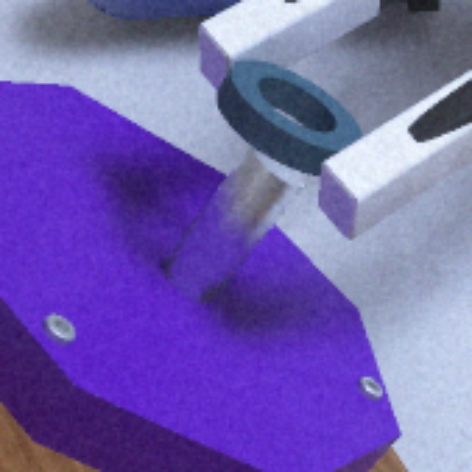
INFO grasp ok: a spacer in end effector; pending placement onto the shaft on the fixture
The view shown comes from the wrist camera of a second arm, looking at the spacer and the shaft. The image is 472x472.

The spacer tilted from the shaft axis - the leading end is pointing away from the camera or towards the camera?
away
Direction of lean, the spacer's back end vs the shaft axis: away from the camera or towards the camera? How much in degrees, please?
towards, 5°
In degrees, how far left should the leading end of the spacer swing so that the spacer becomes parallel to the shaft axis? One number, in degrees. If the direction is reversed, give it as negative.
6
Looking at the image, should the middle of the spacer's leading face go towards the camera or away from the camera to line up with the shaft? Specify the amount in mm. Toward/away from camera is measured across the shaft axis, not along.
towards, 0.7 mm
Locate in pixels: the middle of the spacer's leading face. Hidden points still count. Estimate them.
[281, 130]
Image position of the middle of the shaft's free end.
[278, 164]
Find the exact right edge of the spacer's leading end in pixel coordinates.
[344, 170]
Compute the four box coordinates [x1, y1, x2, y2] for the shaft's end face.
[251, 142, 305, 186]
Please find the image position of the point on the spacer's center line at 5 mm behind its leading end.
[296, 105]
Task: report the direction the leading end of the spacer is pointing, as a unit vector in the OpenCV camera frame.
[-0.52, 0.80, 0.29]
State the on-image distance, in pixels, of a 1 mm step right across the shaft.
6.2
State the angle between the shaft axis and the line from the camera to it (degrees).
71°
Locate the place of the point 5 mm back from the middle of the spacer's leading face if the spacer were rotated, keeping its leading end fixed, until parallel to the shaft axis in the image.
[299, 106]
